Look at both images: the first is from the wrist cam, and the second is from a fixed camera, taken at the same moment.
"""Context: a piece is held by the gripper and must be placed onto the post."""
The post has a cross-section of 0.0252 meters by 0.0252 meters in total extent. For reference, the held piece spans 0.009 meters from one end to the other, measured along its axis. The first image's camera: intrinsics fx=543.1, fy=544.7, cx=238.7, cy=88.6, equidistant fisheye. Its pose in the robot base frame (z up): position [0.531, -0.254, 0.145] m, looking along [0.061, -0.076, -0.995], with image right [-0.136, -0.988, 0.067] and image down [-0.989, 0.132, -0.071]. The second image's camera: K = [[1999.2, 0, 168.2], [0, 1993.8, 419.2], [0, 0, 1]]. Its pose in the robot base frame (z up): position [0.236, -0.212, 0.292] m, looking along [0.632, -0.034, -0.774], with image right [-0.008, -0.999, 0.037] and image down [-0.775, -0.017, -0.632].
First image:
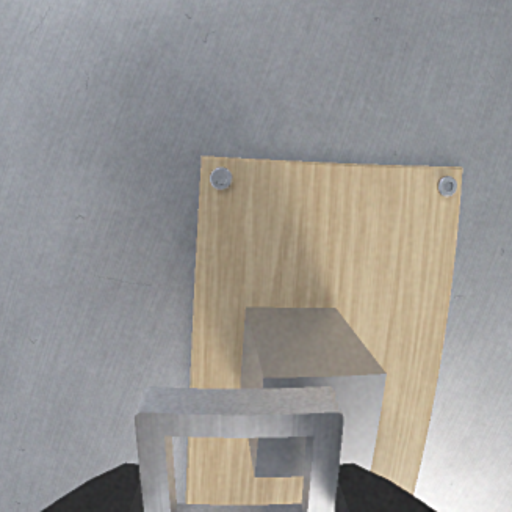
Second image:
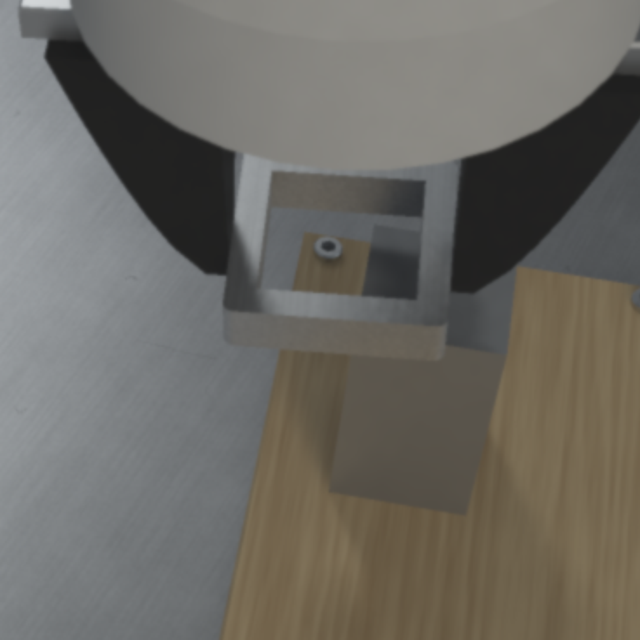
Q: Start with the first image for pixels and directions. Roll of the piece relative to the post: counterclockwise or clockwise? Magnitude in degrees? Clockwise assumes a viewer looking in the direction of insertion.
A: Counterclockwise, 3.6°
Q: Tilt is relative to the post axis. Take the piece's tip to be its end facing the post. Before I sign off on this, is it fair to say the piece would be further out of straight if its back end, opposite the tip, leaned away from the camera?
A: Yes
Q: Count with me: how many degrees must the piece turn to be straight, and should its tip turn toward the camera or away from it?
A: 3.1 degrees, away from the camera.
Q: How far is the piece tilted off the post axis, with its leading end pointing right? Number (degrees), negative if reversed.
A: +4.6
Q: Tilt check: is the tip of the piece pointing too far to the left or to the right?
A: right
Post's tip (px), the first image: (320, 429)
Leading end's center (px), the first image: (239, 460)
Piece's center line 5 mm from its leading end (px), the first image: (239, 476)
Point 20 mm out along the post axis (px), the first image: (342, 483)
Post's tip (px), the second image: (438, 288)
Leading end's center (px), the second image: (340, 269)
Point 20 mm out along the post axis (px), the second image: (456, 203)
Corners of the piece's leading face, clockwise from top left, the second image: (245, 183), (453, 197), (443, 362), (222, 345)
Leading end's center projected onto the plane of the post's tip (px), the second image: (337, 290)
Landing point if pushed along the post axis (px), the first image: (237, 447)
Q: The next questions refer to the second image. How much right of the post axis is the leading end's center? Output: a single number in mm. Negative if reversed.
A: -16.6
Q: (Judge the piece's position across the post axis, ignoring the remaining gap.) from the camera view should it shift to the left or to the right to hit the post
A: to the right
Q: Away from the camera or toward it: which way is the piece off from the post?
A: toward
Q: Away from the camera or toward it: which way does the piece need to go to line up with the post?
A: away
